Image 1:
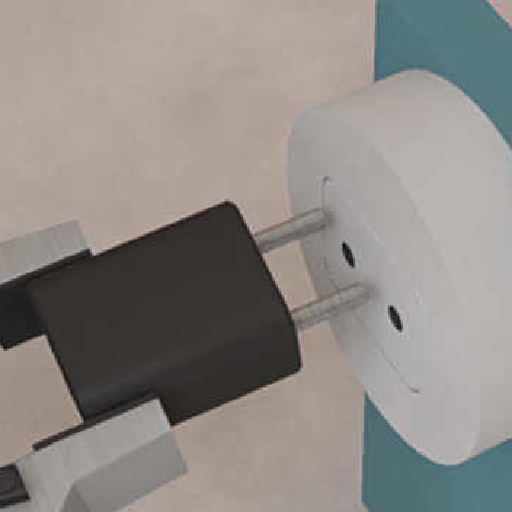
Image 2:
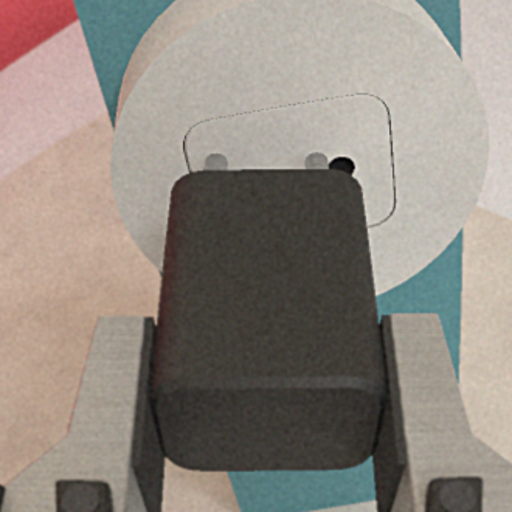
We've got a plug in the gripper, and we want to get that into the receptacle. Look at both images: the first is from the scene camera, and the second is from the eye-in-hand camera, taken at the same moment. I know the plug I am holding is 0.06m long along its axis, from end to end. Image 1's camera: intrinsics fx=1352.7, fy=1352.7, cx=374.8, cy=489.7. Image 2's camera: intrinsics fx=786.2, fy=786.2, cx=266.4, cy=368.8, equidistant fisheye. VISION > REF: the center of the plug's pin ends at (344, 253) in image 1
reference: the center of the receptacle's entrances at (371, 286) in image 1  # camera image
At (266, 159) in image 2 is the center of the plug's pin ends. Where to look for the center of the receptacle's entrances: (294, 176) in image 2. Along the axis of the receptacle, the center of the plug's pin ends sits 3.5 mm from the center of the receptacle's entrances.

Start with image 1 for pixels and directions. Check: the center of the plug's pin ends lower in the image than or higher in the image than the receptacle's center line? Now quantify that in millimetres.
higher, 8.1 mm
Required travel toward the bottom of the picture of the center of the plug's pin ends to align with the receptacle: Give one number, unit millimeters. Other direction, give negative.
8.1
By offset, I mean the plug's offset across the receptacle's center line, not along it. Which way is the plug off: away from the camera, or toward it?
toward
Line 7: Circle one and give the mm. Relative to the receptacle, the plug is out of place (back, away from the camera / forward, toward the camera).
Forward, toward the camera, 3.0 mm
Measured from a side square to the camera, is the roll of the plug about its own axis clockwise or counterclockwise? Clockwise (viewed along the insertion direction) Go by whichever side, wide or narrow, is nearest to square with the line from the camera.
counterclockwise
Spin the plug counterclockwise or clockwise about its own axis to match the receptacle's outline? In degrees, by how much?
counterclockwise, 8.3°
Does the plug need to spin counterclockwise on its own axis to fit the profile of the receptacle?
yes
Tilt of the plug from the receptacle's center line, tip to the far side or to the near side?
near side
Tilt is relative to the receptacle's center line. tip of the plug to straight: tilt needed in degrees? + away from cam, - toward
+8.9°
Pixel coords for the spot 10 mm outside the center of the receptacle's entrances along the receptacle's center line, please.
(328, 305)
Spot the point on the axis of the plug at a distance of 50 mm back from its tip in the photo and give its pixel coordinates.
(111, 351)
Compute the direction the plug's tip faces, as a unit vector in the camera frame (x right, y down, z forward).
[0.90, -0.41, 0.13]
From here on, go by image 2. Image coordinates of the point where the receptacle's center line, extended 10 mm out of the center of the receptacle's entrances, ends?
(300, 204)
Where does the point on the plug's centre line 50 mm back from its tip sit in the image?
(268, 376)
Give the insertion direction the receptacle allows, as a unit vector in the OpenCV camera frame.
[-0.08, -0.73, 0.68]
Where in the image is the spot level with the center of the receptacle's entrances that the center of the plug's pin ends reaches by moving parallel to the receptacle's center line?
(264, 150)
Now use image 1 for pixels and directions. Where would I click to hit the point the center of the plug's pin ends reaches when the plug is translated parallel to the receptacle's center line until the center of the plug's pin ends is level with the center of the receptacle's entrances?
(360, 246)
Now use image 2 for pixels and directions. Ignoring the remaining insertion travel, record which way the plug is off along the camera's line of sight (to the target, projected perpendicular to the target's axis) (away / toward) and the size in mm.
Toward, 7.3 mm
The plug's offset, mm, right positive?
-4.7 mm
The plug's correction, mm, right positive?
4.7 mm
